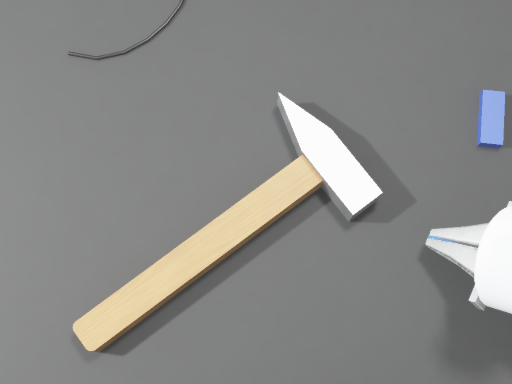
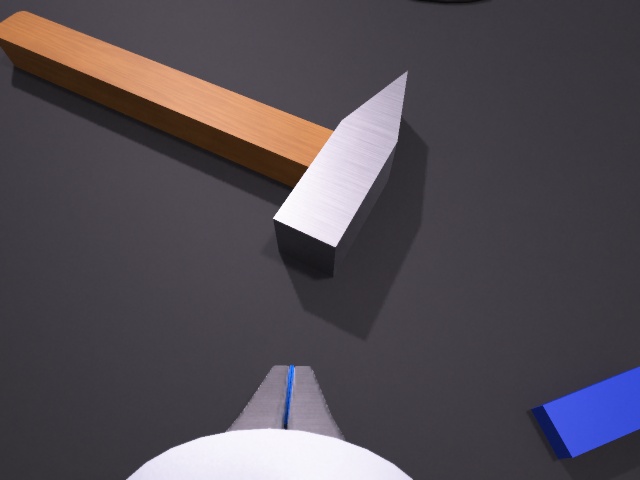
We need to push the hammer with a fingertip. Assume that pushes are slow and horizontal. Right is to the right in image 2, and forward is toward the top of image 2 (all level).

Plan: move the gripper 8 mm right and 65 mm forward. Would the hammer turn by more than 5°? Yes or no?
No
